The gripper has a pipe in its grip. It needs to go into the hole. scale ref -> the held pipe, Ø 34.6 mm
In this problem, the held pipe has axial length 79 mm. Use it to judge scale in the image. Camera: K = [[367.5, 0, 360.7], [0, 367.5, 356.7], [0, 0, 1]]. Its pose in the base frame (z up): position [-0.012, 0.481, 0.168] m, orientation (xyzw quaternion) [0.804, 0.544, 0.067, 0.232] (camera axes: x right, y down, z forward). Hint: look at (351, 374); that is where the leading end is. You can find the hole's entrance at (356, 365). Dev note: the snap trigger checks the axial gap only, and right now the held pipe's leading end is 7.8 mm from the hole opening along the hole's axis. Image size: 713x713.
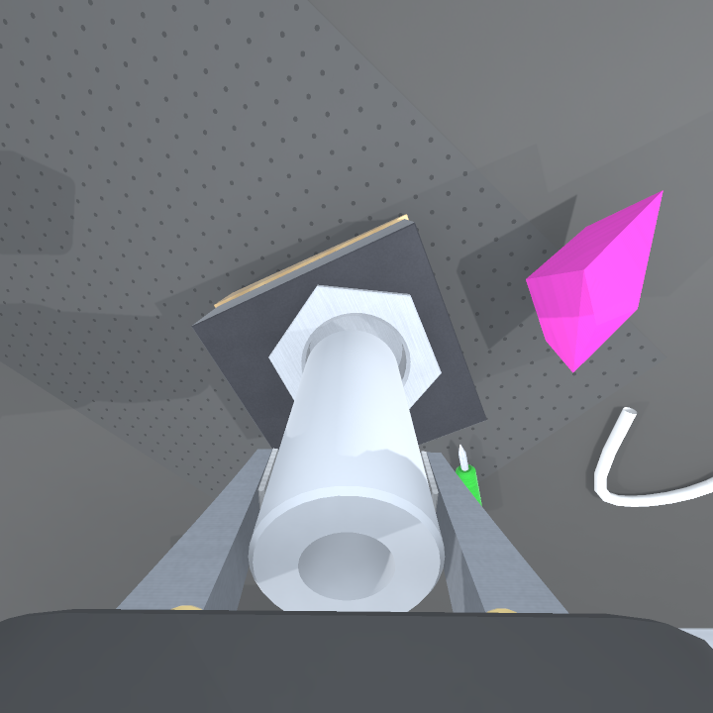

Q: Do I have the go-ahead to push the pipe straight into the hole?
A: Yes. It's lined up and straight, so slide it straight in.

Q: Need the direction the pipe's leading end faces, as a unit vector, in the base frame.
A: [0.00, -0.17, -0.99]

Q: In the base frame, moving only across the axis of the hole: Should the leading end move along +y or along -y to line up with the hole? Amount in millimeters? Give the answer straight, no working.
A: +y, 1.4 mm

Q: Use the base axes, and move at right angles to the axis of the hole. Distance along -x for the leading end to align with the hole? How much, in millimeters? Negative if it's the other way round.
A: -0.7

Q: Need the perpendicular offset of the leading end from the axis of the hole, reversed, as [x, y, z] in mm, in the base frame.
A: [0.7, 1.4, -0.2]
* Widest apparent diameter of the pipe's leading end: 93 px
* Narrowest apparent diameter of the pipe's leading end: 84 px
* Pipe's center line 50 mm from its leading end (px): (349, 461)
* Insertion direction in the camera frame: [-0.01, -0.39, 0.92]
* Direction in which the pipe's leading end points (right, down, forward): [-0.01, -0.39, 0.92]
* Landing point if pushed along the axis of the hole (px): (352, 365)
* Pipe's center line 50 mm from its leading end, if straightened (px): (349, 461)
